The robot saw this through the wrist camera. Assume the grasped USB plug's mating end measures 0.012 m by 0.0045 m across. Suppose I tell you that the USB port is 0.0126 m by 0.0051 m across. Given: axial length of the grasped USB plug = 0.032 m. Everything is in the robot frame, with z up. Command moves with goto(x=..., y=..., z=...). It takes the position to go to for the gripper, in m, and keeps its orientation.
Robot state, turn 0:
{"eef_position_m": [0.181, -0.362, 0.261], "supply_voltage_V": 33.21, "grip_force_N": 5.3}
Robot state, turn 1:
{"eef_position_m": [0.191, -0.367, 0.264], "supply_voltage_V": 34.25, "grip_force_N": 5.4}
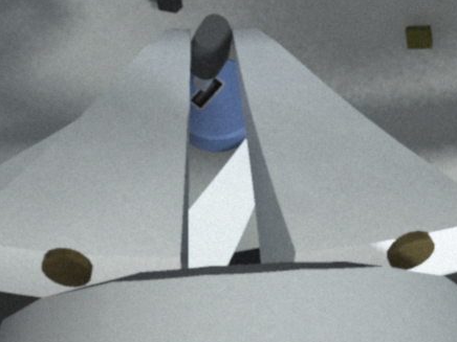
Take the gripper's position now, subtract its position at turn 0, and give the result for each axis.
[0.010, -0.005, 0.003]
